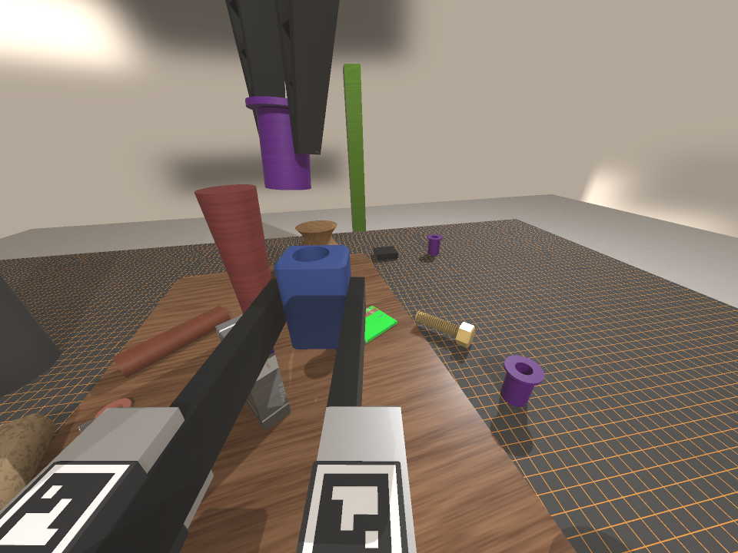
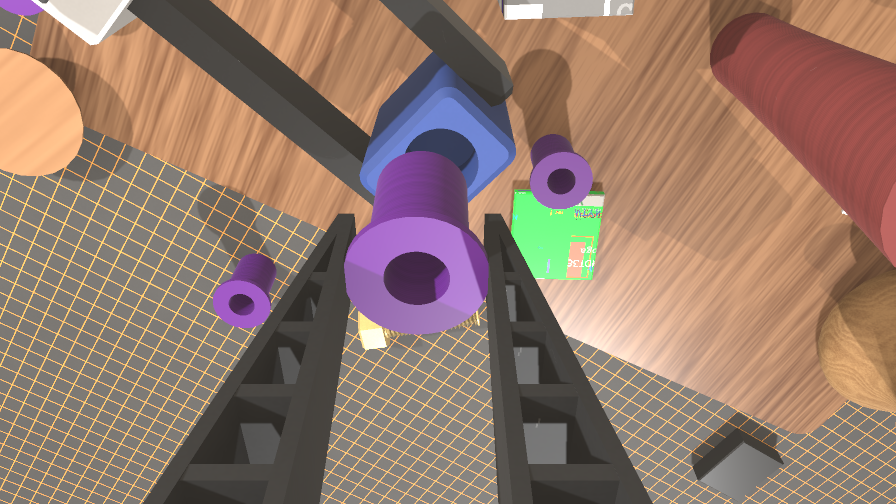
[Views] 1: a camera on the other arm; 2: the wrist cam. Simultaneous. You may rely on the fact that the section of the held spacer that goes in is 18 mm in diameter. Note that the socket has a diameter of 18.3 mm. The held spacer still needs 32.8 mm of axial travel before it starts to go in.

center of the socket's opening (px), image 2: x=440, y=164
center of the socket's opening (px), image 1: x=310, y=253
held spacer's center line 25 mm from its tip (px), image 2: x=417, y=266
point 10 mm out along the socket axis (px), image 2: x=440, y=180
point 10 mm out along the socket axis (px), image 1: x=308, y=234
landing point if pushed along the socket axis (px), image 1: x=301, y=260
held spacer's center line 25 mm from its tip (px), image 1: x=282, y=115
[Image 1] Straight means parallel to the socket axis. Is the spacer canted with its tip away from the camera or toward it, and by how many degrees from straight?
Tip toward the camera, 3°
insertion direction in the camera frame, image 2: [0.01, -0.48, 0.88]
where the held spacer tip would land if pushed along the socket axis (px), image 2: x=427, y=135
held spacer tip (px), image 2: x=421, y=191
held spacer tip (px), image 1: x=288, y=187
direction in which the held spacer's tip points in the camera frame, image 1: [-0.05, 0.91, 0.42]
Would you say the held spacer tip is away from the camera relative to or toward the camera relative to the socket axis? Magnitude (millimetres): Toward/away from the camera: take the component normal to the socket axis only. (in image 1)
toward, 6 mm
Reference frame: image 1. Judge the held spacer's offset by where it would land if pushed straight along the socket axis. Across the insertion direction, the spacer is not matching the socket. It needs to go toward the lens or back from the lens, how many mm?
Back from the lens, 6 mm.
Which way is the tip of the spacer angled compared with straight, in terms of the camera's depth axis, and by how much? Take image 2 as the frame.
Toward the camera, 6°
